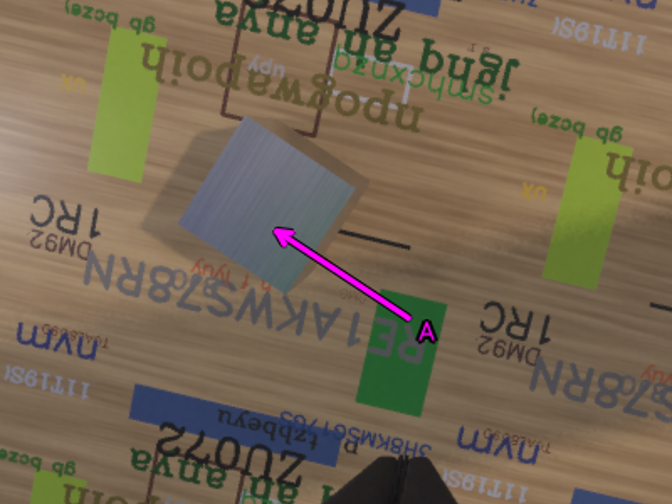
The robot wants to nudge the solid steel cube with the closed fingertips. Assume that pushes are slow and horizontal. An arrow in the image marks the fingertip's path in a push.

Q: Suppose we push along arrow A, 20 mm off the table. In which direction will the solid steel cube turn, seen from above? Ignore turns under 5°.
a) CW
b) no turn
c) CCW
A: a
